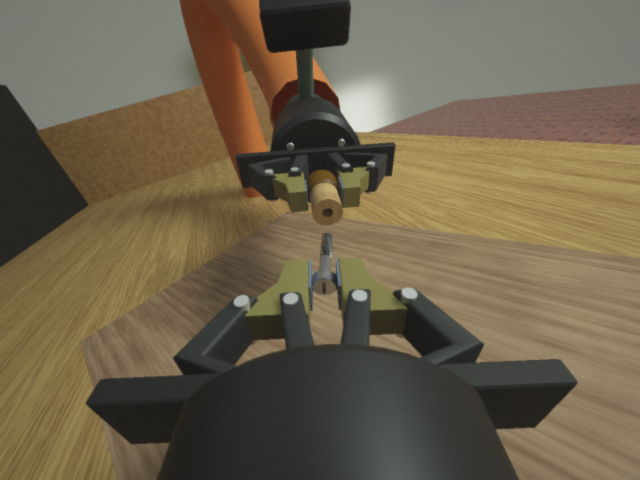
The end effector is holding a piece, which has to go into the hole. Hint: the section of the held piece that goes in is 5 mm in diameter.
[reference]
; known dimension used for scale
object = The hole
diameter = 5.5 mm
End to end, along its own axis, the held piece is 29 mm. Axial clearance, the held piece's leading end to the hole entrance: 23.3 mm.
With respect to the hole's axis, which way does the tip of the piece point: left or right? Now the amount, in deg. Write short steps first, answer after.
Tip at (327, 236)
20 mm back along its center line: (325, 268)
If it were straight, that would be at (333, 266)
The difference has a component of 8.3 px left
At about 2.59 px/mm, that's 8.3 / 2.59 = 3.2 mm
Its tail end leans asin(3.2 / 20) = 9° that way, so its tip points right
Answer: 9° right
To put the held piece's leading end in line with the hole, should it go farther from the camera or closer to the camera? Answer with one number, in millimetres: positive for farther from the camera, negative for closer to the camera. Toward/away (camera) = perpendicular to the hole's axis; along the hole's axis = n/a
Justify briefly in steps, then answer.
Tip at (327, 236), hole at (327, 212)
Gap along the axis ≈ 23.3 mm
Pushed straight in, it lands at (321, 209)
Its miss has a component of 4.7 px closer to the camera
Scale that way ≈ 1.67 px/mm
Offset = 4.7 / 1.67 = 2.8 mm
Answer: 2.8
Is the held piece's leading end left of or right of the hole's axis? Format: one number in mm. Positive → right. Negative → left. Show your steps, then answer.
Tip at (327, 236), hole at (327, 212)
Gap along the axis ≈ 23.3 mm
Pushed straight in, it lands at (321, 209)
Its miss has a component of 4.9 px left
Scale that way ≈ 1.95 px/mm
Offset = 4.9 / 1.95 = 2.5 mm
Answer: -2.5
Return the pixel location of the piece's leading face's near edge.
(326, 232)
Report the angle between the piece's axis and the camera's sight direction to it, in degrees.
39
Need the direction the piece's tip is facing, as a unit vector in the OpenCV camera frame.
[0.06, -0.64, 0.76]
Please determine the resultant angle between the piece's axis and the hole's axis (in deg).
9
